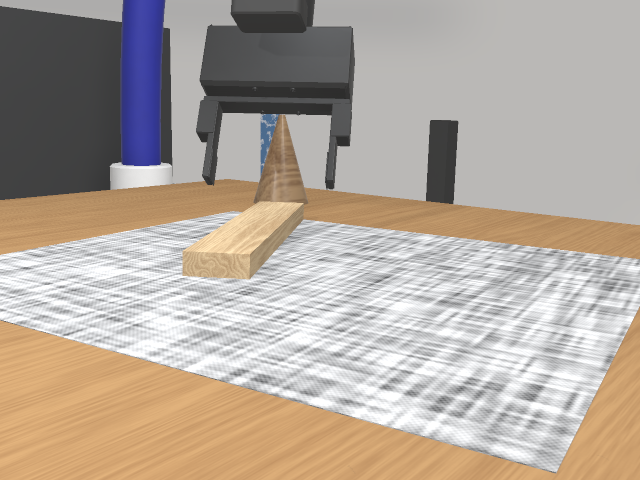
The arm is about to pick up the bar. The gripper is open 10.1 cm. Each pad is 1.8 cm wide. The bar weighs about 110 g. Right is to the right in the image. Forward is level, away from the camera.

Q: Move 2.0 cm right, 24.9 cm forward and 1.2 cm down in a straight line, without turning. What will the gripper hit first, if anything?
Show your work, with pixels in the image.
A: Path of the gripper's tip: (268, 183) to (299, 171)
Height above the table: 4.3 cm to 3.1 cm
After 12.0 cm, the body of the gripper hits the wooden cone at (281, 114).
Answer: The wooden cone
